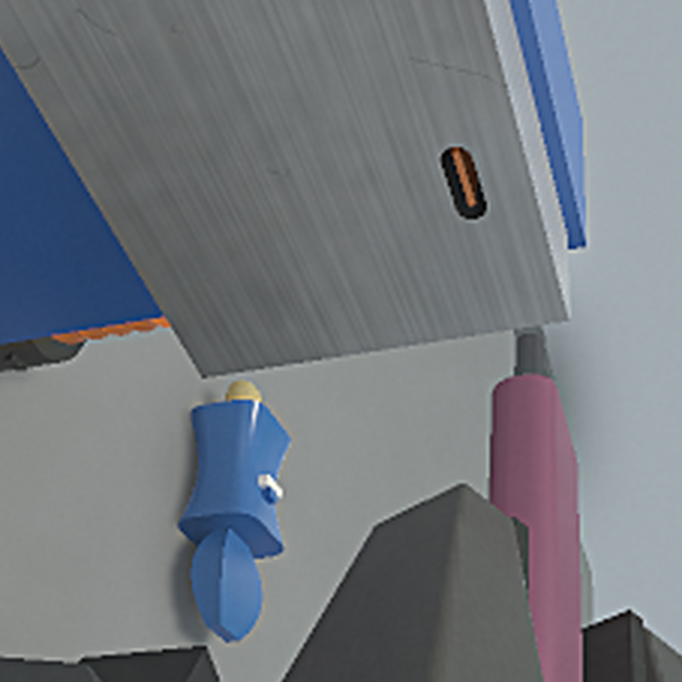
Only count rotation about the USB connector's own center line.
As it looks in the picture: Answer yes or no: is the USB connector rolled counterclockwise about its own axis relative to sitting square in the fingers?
No
